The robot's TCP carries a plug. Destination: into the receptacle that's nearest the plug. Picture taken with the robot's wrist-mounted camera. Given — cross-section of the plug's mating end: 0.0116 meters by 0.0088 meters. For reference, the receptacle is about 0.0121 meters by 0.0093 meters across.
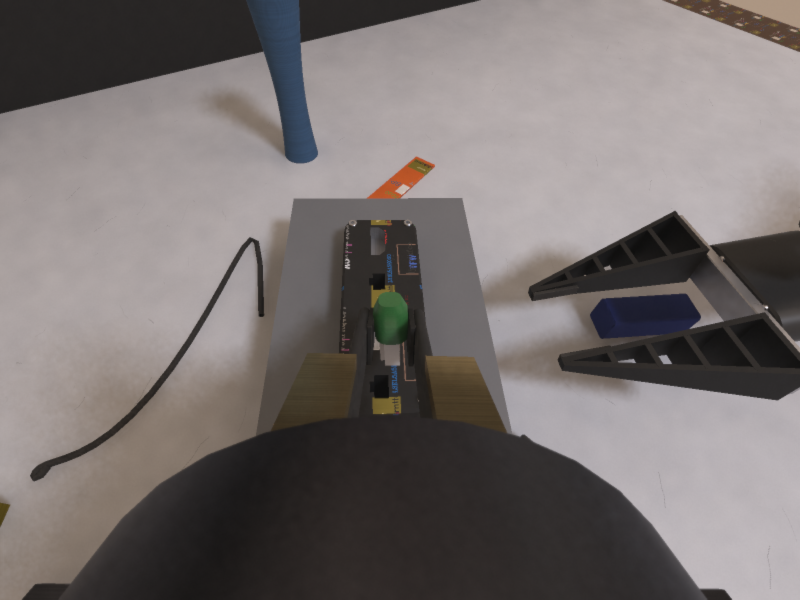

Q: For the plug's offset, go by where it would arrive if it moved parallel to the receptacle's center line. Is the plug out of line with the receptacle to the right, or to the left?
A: right
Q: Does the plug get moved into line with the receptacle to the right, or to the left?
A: left
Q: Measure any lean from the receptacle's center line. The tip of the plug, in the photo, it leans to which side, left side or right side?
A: right
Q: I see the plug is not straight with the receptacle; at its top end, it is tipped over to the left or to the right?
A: It is tipped to the left.
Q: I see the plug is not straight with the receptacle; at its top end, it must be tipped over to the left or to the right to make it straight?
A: It must be tipped to the right.
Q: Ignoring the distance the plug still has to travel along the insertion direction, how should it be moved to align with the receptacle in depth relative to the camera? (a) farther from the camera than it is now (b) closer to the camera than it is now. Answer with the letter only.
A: b
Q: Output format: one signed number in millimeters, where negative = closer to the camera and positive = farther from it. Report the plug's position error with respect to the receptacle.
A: 7.9
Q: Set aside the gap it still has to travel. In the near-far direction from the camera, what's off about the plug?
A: It's too far from the camera.
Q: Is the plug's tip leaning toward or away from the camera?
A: It's leaning toward the camera.
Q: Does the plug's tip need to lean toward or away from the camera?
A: It needs to lean away from the camera.
